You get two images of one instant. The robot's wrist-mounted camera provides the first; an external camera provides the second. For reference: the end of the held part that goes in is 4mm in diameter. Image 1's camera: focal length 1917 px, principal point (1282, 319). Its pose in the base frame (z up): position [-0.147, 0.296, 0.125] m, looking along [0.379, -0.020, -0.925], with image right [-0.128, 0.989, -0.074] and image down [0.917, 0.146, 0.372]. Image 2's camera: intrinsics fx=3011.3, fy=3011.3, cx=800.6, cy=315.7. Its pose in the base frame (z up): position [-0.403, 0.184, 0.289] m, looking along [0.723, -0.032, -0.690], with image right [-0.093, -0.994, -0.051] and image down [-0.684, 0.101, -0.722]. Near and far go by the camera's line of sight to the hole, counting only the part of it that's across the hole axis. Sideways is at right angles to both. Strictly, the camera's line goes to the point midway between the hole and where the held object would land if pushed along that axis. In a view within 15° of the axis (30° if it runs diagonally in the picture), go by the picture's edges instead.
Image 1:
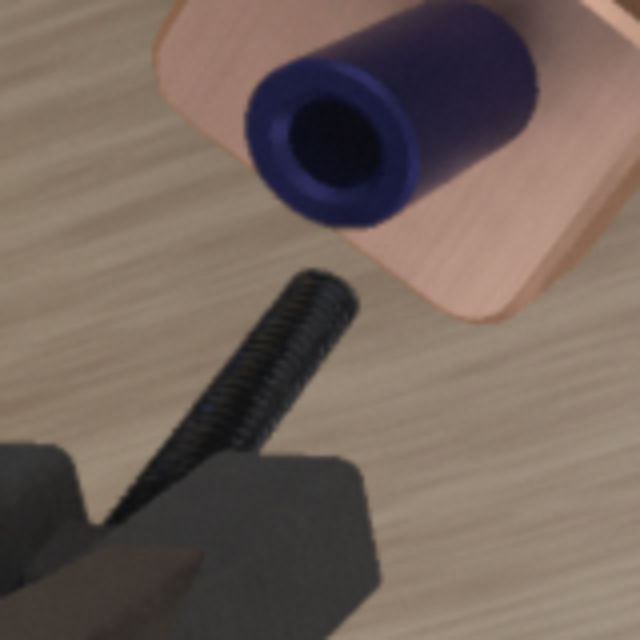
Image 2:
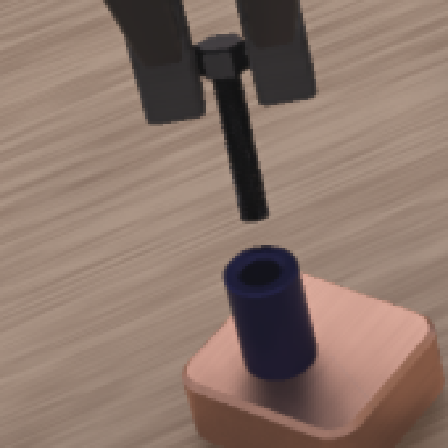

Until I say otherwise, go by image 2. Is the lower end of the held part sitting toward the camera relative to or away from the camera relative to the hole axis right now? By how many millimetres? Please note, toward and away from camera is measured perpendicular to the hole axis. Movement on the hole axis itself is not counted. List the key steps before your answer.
Image 2: tip at (255, 217), hole at (260, 269)
Image 1: tip at (326, 294), hole at (328, 147)
Let g be the gap along the axis, d the offset away from image 2's camera, and s the offset to the right in image 2
s ≈ 0.9 mm
In image 2 it looks 6.8 mm out along the axis: 0.75 g + 0.66 d = 6.8
In image 1 it looks 6.8 mm across the axis (down is positive): 0.92 d - 0.4 s = 6.8
Solving: g = 2.2 mm, d = 7.8 mm
So: Away, 7.8 mm

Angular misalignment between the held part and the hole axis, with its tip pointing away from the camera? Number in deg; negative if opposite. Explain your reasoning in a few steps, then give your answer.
Tip at (255, 217)
20 mm back along its center line: (226, 76)
If it were straight, that would be at (227, 100)
The difference has a component of 29.0 px away from the camera
At about 4.83 px/mm, that's 29.0 / 4.83 = 6.0 mm
Its back end leans asin(6.0 / 20) = 17° that way, so its tip points toward the camera
So: -17

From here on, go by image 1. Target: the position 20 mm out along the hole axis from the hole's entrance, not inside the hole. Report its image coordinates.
(93, 274)

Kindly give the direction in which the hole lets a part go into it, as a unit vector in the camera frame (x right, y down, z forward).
[0.07, -0.37, 0.93]

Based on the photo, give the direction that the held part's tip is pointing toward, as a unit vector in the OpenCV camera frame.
[0.08, -0.63, 0.77]

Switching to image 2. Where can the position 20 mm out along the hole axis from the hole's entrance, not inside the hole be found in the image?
(232, 152)

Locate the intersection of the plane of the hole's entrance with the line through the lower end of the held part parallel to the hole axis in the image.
(257, 229)

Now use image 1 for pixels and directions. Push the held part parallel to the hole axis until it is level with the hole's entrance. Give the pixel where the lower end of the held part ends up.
(346, 280)

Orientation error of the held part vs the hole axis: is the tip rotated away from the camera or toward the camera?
Toward

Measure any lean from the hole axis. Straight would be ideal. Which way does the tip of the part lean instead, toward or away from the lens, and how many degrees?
Toward the lens, 10°
